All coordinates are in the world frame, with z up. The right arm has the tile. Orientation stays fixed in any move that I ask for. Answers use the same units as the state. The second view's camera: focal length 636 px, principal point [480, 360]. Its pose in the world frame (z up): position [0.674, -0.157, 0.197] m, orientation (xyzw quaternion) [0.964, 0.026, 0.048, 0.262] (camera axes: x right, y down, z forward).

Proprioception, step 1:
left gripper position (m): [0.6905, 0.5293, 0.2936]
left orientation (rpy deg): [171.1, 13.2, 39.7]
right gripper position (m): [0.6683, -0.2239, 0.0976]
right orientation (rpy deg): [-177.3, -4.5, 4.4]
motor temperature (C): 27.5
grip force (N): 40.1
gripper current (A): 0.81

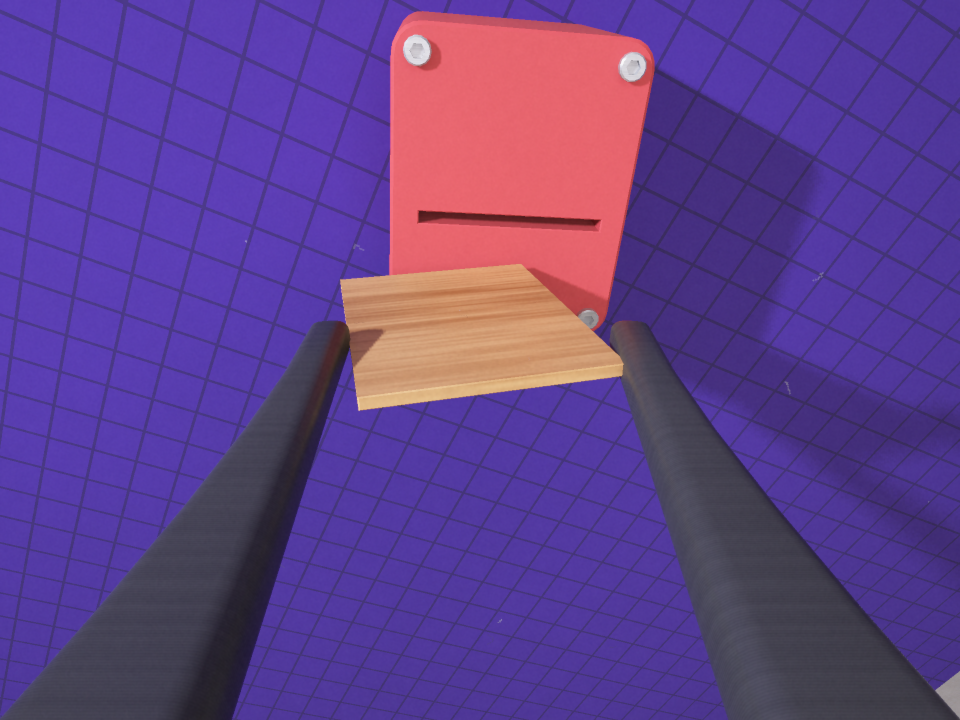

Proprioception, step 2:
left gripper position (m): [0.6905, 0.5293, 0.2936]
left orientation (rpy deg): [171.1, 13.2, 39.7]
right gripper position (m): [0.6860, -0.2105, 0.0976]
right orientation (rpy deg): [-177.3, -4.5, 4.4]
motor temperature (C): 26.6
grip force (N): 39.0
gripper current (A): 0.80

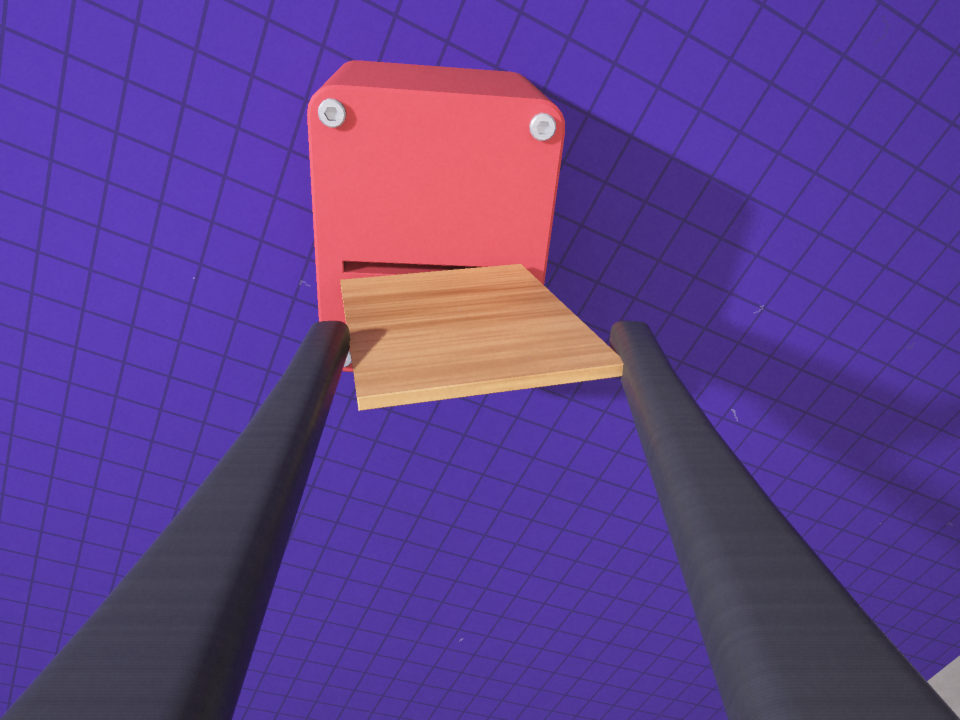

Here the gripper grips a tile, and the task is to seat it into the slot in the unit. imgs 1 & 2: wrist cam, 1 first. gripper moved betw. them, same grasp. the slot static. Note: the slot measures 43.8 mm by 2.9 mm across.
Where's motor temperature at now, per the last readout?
26.6 C
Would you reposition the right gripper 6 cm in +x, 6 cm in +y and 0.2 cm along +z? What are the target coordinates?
[0.7460, -0.1505, 0.0996]
